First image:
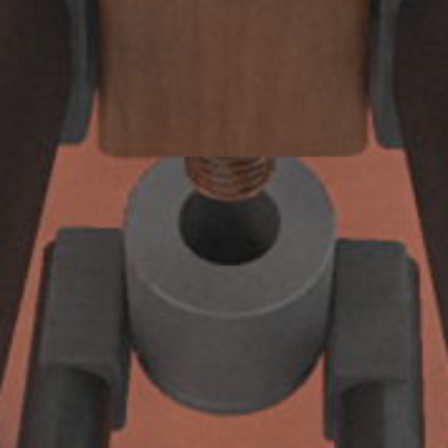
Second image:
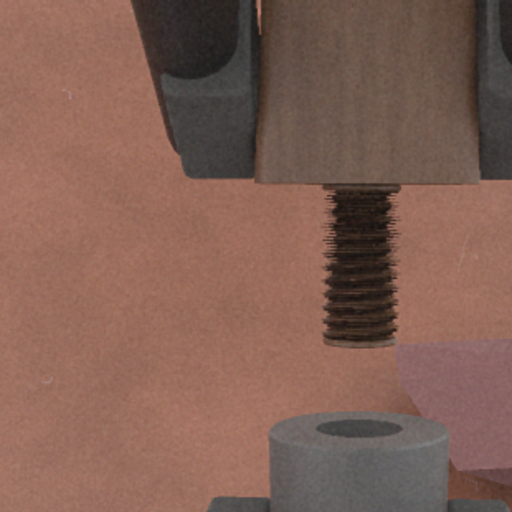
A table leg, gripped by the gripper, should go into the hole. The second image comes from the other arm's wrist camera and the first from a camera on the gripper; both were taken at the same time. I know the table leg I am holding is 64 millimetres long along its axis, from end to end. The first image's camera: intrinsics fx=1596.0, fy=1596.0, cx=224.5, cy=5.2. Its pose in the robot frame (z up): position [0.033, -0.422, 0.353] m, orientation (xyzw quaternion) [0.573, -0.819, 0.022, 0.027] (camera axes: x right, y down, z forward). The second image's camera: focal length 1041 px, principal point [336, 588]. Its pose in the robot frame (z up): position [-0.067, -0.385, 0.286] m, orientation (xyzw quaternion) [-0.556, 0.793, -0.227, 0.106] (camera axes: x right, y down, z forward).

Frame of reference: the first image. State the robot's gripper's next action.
It's lined up and straight, so push it straight in.
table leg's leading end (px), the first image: [230, 164]
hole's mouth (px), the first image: [229, 221]
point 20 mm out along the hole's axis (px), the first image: [230, 112]
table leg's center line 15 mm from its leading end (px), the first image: [231, 75]
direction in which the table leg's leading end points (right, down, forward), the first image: [0.00, 0.66, 0.76]
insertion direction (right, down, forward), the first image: [0.00, 0.66, 0.76]
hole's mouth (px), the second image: [359, 428]
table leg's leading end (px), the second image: [360, 343]
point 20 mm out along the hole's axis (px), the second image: [360, 268]
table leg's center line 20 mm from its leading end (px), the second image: [361, 173]
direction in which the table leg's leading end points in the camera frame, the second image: [0.00, 0.93, 0.36]
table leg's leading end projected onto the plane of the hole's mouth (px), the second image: [359, 428]
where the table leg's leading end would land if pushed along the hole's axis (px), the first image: [229, 221]
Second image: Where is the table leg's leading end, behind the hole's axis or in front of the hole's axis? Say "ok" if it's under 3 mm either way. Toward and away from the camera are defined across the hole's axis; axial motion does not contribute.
ok
